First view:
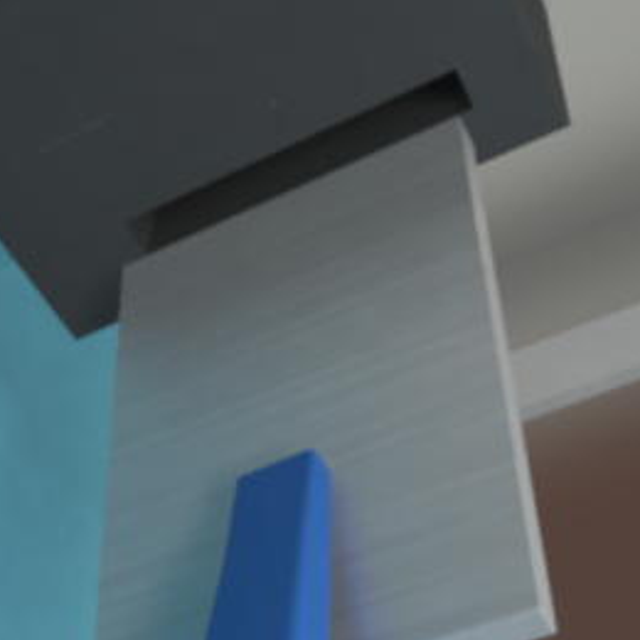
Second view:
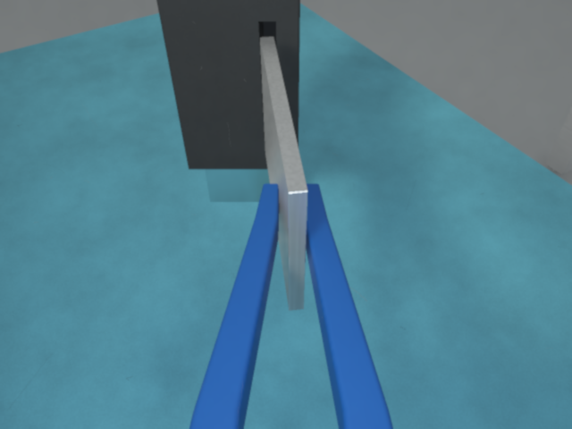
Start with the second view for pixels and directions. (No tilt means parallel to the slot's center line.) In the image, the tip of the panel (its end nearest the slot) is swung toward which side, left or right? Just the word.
left

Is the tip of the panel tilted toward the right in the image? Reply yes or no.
no
